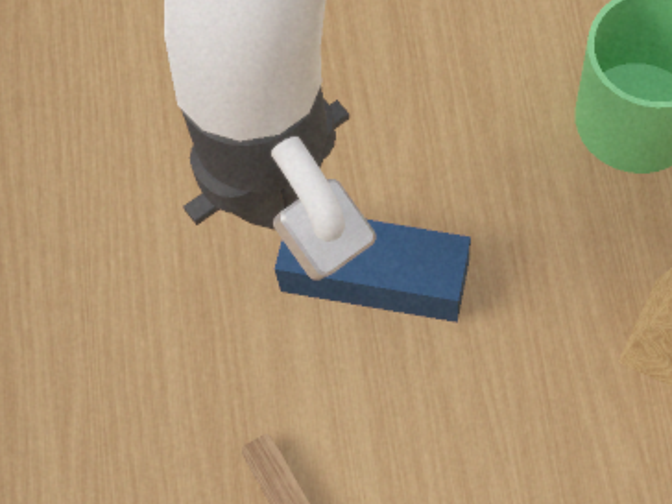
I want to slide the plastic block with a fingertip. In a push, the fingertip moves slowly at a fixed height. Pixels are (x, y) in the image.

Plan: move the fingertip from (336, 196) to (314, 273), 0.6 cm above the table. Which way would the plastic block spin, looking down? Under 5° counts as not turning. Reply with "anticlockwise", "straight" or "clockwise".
anticlockwise

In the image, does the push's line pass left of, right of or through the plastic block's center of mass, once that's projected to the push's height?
Left of it

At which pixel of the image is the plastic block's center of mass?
(374, 264)

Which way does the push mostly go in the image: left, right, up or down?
down
